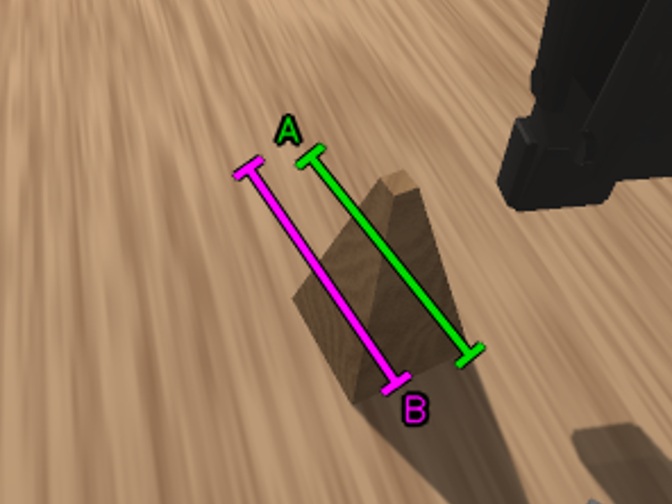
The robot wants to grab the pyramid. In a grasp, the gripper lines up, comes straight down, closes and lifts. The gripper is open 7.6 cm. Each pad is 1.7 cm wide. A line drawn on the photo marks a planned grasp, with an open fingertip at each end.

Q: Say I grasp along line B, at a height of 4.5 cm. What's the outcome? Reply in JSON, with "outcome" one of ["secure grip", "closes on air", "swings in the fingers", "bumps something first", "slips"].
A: {"outcome": "closes on air"}
